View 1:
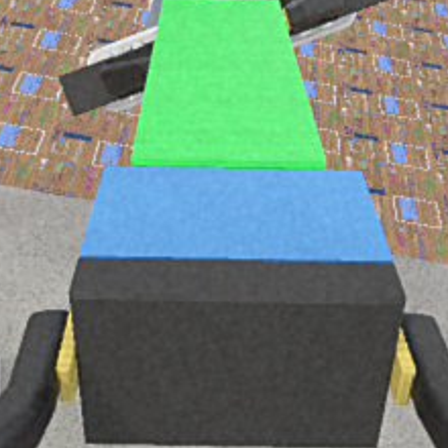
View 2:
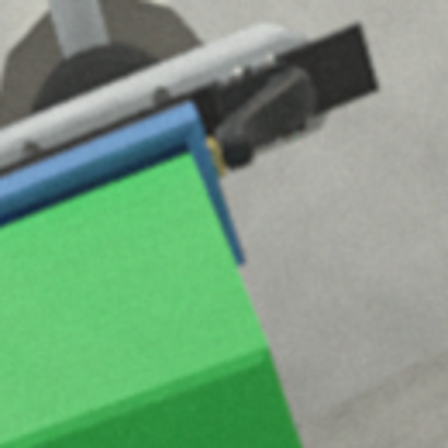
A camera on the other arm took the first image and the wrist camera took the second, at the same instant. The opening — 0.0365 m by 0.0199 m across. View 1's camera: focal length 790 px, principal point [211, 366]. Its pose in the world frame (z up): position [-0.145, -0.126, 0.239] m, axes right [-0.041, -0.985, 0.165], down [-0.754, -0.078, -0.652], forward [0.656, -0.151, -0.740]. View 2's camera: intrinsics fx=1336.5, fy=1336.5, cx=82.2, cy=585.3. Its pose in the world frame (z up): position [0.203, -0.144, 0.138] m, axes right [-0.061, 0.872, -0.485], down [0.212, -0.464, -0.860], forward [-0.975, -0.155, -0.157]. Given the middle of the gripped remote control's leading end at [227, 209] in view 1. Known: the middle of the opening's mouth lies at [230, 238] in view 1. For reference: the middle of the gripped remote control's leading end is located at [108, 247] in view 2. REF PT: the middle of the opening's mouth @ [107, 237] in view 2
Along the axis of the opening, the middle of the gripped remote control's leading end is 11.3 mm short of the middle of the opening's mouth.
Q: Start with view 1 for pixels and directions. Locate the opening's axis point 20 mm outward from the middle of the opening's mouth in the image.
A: [229, 190]

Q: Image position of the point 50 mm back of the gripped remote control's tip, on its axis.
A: [223, 115]

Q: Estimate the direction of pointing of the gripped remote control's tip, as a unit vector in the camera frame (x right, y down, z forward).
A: [0.00, 0.60, -0.80]

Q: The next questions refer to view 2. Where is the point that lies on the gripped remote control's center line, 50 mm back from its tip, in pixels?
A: [105, 314]

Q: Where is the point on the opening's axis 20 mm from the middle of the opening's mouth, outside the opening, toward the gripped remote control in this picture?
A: [105, 258]

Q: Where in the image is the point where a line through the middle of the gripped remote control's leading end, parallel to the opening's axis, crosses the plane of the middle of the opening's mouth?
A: [109, 235]

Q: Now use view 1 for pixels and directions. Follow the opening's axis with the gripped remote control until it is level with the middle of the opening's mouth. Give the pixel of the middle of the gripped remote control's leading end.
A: [228, 238]

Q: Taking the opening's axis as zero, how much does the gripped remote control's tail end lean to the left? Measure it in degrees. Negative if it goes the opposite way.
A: +1

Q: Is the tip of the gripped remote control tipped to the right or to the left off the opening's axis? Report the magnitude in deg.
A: Right, 1°

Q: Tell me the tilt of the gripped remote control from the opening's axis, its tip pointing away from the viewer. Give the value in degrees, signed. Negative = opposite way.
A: 0

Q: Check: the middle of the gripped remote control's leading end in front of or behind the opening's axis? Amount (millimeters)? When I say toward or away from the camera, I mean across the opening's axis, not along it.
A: In front, 0.1 mm

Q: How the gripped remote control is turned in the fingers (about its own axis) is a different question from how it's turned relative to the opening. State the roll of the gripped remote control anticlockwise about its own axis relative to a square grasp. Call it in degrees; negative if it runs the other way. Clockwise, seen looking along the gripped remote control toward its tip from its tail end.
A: +20

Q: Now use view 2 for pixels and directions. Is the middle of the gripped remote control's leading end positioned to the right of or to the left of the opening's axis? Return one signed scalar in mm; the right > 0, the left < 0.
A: +0.4
